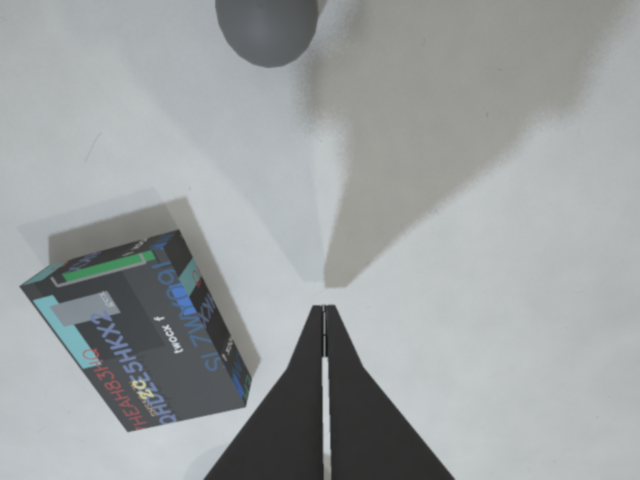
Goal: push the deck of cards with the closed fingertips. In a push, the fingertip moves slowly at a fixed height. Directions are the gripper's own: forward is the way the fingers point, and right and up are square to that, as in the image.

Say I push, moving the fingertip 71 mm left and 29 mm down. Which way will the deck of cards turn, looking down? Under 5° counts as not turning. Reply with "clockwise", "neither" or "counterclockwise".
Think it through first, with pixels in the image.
The push goes from [324, 314] to [172, 370].
In the image, it goes mostly left.
The center of mass is at [151, 338]. Projected to the push's height, it's at [147, 344].
The push's line passes below the center of mass.
Pushing left, below the center of mass, turns it clockwise.
Answer: clockwise
